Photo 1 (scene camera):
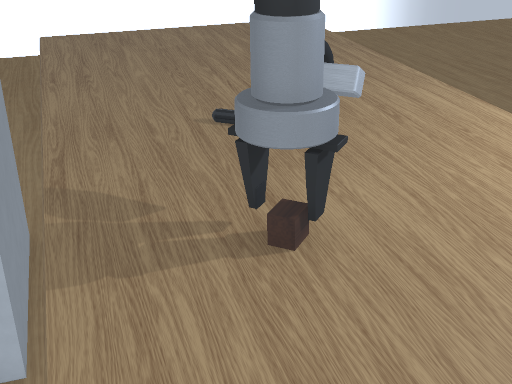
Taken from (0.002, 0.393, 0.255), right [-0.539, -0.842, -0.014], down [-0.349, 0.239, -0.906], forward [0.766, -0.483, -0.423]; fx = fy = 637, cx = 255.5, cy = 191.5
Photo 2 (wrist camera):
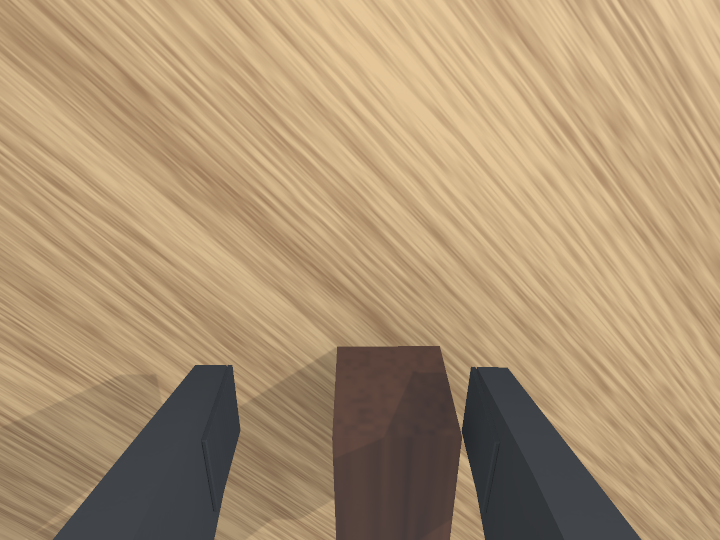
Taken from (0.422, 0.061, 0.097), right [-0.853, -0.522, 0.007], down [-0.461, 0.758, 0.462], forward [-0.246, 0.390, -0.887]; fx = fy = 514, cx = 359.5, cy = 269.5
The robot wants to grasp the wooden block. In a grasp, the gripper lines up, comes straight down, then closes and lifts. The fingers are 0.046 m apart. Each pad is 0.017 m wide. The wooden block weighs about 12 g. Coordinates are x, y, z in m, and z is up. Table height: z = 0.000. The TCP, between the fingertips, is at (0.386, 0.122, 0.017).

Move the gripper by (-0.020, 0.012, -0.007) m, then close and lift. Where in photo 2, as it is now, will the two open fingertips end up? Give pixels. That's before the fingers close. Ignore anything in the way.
(300, 447) and (498, 448)

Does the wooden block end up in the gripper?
Yes.
